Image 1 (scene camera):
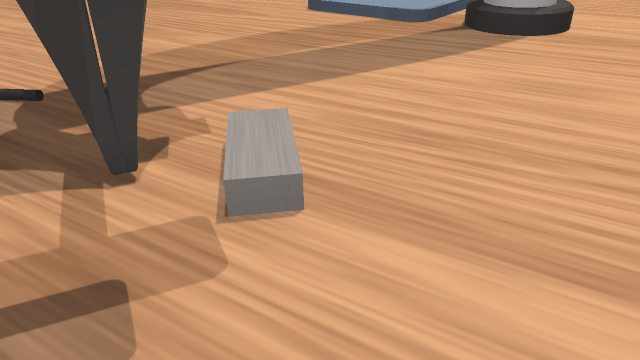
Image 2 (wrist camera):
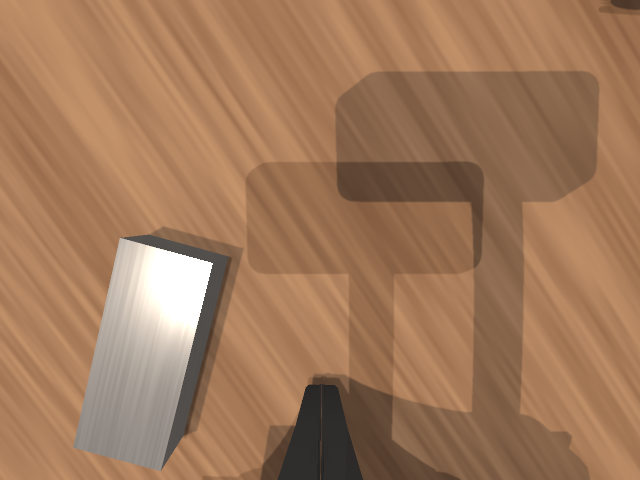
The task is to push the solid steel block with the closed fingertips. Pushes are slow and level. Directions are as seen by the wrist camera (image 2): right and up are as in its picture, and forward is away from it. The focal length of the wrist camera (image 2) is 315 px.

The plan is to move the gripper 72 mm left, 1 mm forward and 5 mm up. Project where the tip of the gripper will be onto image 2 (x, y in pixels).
(100, 373)

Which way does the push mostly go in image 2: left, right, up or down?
left

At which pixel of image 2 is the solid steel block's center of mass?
(154, 347)

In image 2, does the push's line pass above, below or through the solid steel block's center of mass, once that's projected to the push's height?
Below it

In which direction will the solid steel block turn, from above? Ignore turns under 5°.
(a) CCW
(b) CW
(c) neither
b

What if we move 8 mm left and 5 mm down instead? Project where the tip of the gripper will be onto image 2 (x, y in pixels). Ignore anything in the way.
(297, 404)
